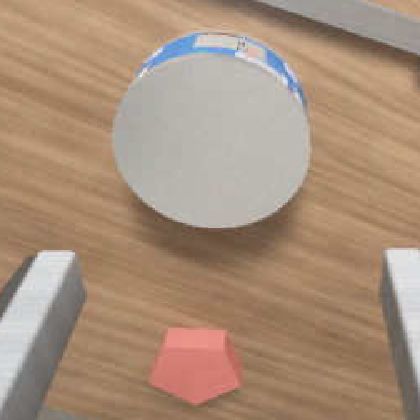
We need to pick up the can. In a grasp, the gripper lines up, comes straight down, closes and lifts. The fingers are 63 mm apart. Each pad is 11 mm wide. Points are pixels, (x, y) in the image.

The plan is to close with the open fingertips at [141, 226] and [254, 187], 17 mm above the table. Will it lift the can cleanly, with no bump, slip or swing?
No.
